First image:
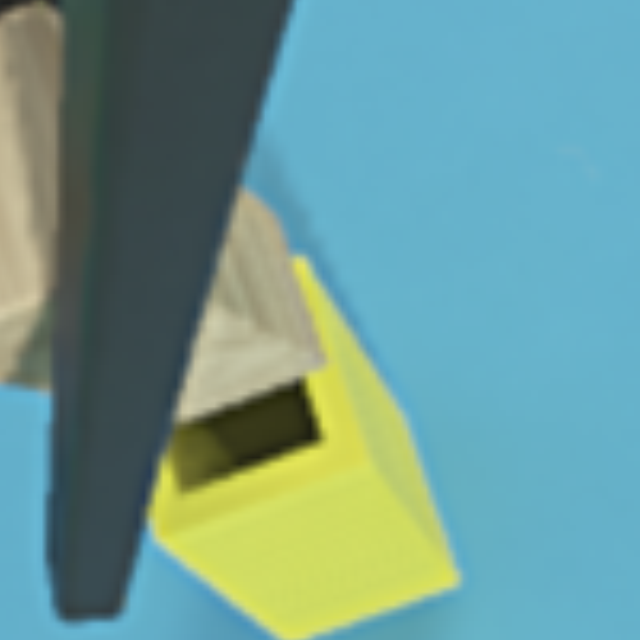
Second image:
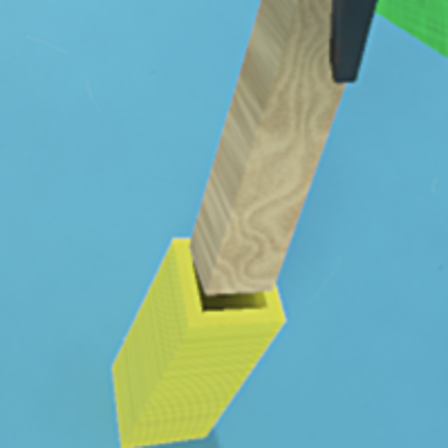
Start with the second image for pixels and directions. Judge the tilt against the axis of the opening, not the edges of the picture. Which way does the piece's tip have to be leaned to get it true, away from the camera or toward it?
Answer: Away
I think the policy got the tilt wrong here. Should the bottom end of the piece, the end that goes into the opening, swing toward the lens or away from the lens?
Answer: away
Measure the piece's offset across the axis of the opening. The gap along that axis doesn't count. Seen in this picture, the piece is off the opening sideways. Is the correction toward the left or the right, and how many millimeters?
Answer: Toward the right, 1 mm
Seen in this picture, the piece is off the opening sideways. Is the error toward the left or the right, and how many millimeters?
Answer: Toward the left, 1 mm
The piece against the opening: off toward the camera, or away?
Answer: toward the camera
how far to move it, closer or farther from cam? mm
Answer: farther, 5 mm
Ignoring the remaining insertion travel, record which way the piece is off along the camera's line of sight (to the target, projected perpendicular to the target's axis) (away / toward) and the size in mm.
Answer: Toward, 5 mm
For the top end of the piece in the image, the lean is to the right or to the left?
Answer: left
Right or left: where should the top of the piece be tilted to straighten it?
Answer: right
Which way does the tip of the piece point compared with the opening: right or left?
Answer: Right
